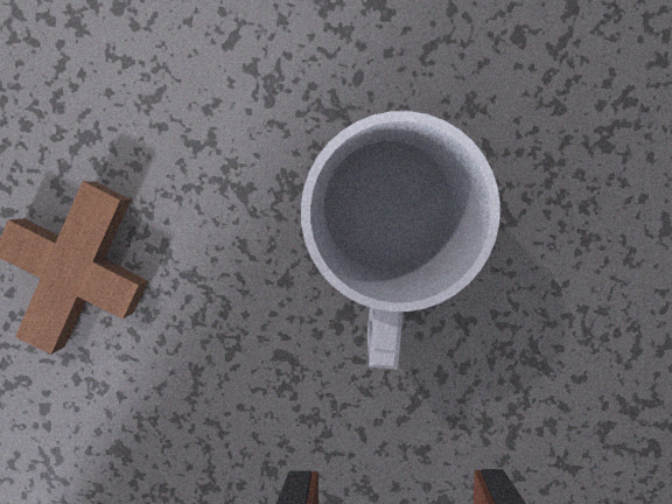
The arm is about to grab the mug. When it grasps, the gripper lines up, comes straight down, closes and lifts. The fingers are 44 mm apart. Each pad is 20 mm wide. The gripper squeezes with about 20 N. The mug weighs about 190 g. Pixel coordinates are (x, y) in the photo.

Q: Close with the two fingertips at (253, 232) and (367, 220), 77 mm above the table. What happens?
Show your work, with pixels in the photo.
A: Way in: clear.
The fingers overlap it by 6 mm from their tips.
Width at the pads: 4 mm
Once gripped, the pads press on it about 5° from head-on.
Weight: about 190 g
Center of mass: (391, 223), 34 mm horizontally from the middle of where it's gripped
The pads can hold that.
Answer: It's held firmly, and lifts cleanly.
